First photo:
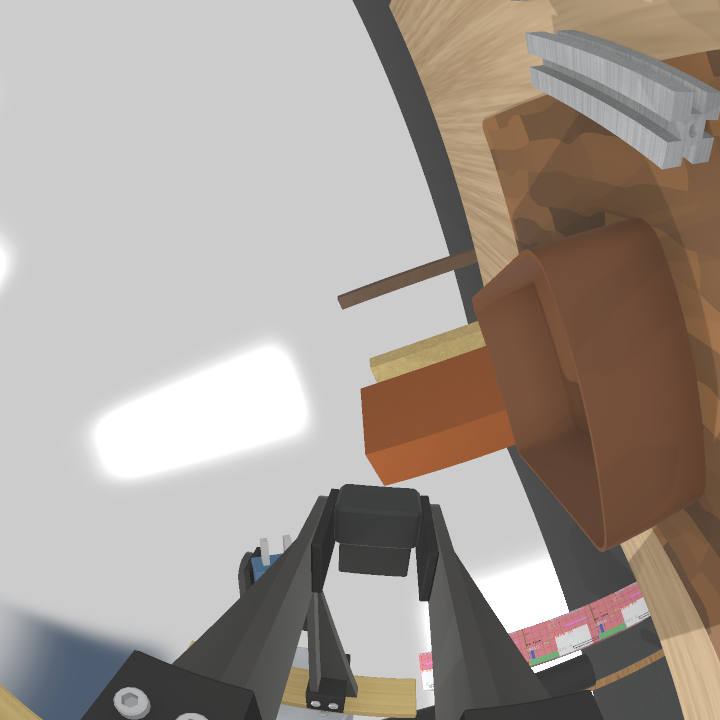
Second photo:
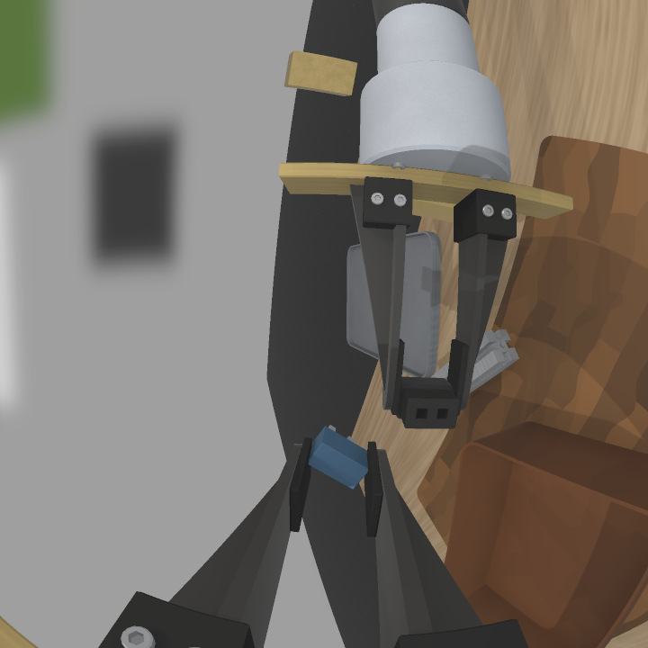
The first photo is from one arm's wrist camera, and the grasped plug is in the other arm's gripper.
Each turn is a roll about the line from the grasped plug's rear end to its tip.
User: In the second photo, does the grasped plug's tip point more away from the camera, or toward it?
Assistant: Away

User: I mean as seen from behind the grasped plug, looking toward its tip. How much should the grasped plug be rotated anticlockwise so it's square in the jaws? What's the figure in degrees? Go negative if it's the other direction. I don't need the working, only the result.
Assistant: 30

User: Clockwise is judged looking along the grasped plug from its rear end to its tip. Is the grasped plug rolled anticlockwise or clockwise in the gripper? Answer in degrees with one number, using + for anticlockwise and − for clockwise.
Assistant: -30

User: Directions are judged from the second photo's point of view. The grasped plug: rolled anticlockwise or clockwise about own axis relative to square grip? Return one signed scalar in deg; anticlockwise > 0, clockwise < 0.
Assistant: -30
